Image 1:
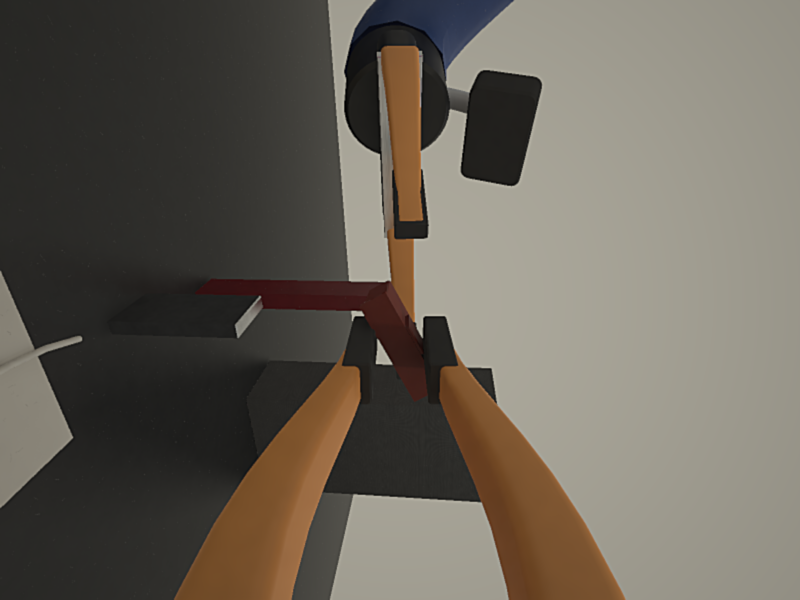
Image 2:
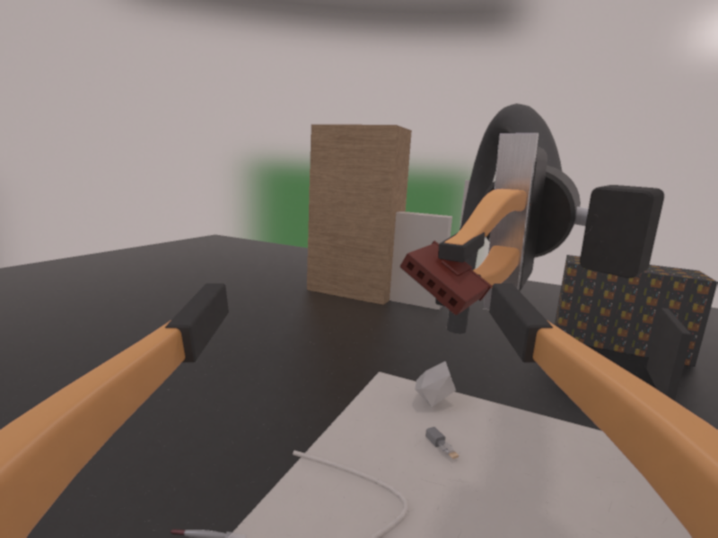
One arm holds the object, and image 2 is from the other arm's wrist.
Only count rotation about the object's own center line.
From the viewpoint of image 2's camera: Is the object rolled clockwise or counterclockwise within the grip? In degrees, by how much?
Clockwise, 29°
